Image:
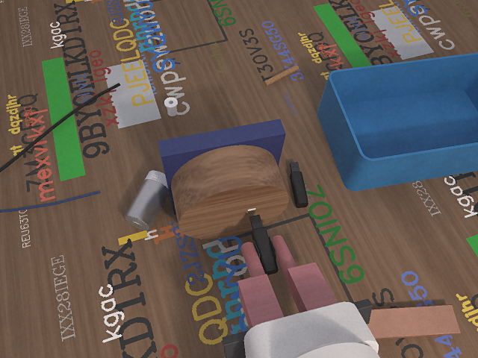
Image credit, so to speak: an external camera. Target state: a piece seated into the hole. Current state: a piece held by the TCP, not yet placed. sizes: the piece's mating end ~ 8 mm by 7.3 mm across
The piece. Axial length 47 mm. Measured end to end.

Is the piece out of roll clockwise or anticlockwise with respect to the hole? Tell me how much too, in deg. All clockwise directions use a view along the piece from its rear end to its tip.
Hard to tell from this view: somewhere between 12 degrees clockwise and 35 degrees anticlockwise. I'd look again from closer, or from another side.
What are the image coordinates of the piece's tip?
[254, 217]
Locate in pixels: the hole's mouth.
[252, 210]
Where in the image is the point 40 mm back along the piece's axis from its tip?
[268, 264]
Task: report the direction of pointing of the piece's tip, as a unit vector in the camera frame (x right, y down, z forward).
[-0.25, -0.84, 0.47]
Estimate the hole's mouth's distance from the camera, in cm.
33.3 cm
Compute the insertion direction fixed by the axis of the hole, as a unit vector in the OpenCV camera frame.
[-0.25, -0.84, 0.47]
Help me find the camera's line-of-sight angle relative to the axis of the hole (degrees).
66 degrees
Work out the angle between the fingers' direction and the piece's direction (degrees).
25 degrees
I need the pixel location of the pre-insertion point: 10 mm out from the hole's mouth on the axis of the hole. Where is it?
[255, 221]
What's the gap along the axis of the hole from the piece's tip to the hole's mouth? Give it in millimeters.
6.4 mm
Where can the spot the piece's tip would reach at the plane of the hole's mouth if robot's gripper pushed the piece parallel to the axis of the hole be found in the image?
[252, 210]
